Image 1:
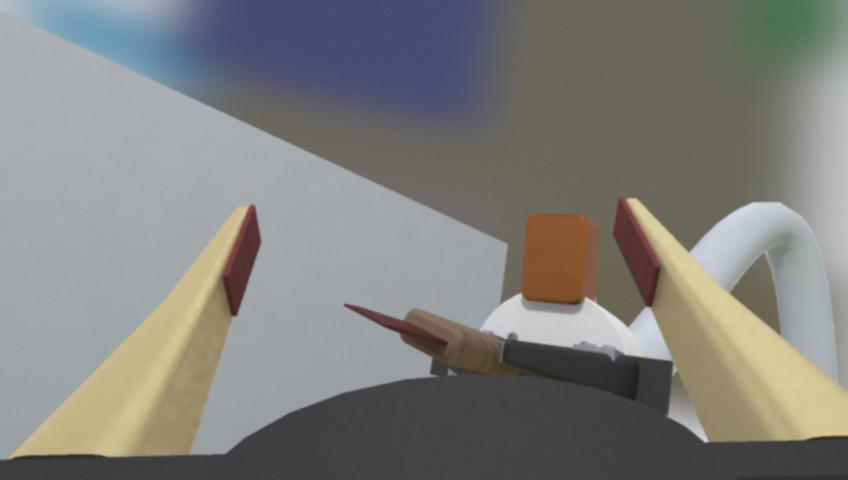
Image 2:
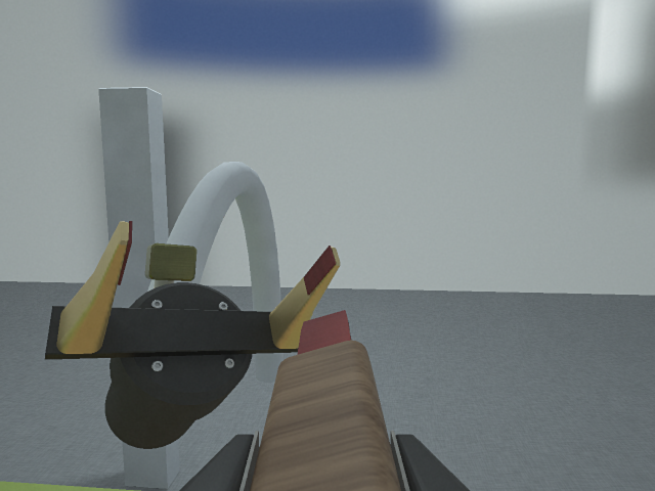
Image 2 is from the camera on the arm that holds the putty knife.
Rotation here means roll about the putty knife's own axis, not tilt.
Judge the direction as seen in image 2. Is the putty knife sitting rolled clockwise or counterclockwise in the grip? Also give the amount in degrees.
16.8 deg counterclockwise
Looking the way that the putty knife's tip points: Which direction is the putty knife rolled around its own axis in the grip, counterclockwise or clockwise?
Counterclockwise
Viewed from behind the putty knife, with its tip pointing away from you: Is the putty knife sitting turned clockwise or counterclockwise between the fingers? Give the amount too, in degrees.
16.8 deg counterclockwise
